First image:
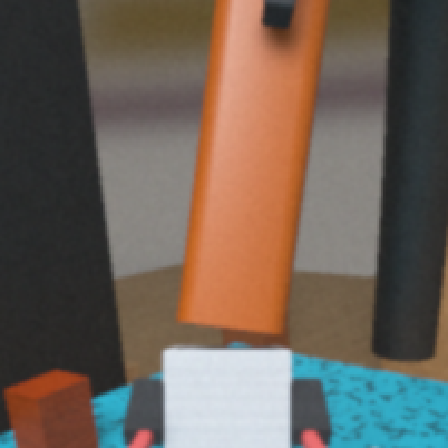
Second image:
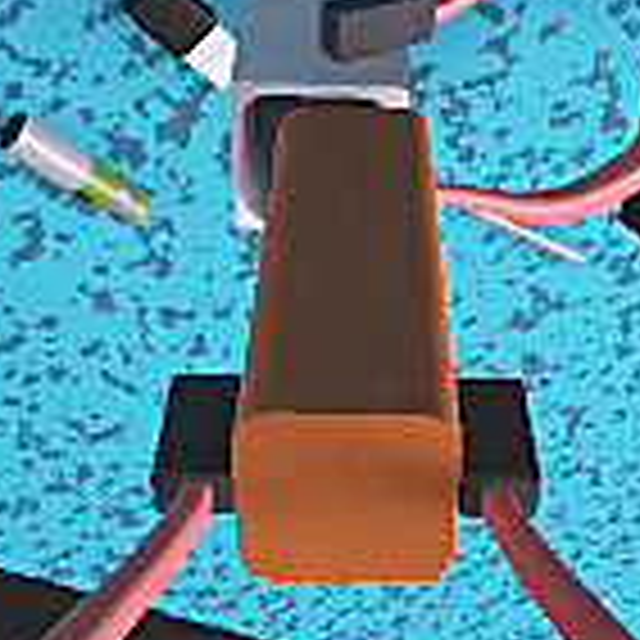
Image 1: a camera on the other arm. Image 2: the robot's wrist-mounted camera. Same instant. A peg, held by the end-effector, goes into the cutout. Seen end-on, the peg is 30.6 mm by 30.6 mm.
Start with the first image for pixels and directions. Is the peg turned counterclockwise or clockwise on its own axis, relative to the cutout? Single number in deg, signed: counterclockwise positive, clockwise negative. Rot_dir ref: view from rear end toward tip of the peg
2
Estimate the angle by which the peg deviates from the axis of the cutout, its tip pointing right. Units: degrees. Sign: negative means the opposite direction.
-7
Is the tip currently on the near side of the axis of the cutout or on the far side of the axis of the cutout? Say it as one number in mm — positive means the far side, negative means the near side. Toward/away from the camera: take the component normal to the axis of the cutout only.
-7.6
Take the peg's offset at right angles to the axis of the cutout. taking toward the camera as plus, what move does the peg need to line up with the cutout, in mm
-7.6 mm
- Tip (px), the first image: (229,328)
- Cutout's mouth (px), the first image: (227,348)
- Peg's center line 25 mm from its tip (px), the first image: (240,243)
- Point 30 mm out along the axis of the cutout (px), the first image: (227,250)
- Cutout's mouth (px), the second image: (317,162)
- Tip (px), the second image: (353,177)
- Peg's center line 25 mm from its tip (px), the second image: (352,235)
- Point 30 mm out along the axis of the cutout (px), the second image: (312,247)
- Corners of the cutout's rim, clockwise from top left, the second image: (241,93), (395,99), (386,226), (244,220)
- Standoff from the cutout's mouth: 6.1 mm
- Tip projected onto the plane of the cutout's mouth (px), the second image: (353,161)
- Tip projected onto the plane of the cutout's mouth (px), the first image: (229,349)
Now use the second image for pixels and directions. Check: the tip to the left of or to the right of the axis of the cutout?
Right
